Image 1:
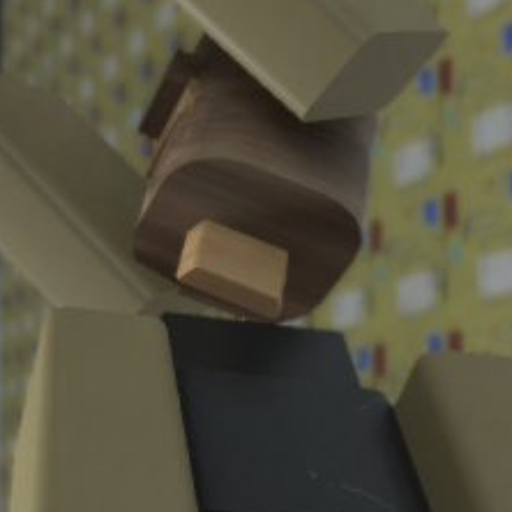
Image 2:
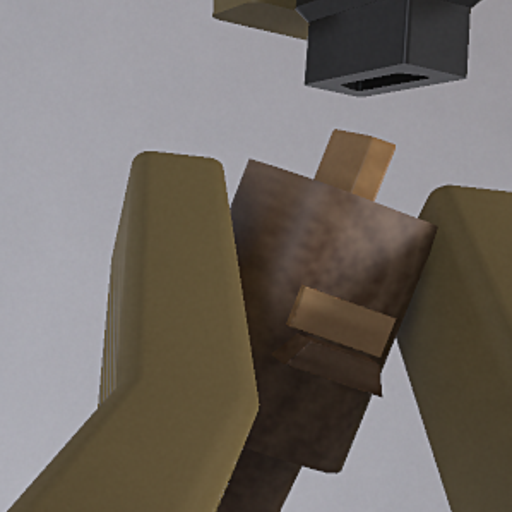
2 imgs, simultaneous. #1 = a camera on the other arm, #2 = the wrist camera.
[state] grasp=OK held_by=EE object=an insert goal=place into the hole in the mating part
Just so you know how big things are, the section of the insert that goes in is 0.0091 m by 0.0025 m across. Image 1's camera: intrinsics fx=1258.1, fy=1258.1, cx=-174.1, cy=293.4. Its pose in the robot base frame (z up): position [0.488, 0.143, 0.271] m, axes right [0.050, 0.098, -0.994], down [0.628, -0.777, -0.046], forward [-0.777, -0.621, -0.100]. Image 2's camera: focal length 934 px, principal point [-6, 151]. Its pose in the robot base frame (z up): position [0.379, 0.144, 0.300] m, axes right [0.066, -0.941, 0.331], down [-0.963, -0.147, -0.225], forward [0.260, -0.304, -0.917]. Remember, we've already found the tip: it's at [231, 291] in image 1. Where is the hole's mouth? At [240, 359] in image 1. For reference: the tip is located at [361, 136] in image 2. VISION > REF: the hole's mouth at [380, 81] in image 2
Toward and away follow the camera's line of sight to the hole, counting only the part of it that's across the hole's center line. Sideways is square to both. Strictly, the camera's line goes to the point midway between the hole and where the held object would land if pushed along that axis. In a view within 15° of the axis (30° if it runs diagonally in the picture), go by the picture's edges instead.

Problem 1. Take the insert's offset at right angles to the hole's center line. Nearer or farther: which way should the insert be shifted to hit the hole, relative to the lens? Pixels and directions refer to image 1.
Farther

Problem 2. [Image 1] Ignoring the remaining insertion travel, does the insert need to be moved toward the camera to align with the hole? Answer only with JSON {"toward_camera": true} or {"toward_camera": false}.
{"toward_camera": false}

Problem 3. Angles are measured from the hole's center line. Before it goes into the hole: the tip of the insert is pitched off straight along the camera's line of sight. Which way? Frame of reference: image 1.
Away from the lens

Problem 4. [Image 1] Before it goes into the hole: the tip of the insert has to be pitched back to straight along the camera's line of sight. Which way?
Toward the lens

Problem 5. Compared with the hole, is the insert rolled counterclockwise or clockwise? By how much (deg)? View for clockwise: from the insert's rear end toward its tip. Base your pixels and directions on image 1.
9 deg counterclockwise

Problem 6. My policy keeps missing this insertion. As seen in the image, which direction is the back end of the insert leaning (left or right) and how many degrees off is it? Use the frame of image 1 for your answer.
Right, 17 degrees

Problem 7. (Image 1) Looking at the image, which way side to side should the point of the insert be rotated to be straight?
Right

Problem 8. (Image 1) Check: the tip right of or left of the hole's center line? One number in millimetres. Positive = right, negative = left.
0.6
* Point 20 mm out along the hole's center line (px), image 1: [206, 220]
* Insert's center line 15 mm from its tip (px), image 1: [255, 179]
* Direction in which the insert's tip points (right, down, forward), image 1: [-0.35, 0.68, -0.64]
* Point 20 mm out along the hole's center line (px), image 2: [367, 278]
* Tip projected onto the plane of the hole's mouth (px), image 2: [366, 77]
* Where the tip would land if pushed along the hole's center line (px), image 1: [243, 337]

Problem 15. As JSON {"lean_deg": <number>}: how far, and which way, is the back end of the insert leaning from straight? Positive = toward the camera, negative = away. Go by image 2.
{"lean_deg": -5}

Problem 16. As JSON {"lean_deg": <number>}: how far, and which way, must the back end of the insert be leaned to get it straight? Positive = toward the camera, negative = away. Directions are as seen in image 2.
{"lean_deg": 5}
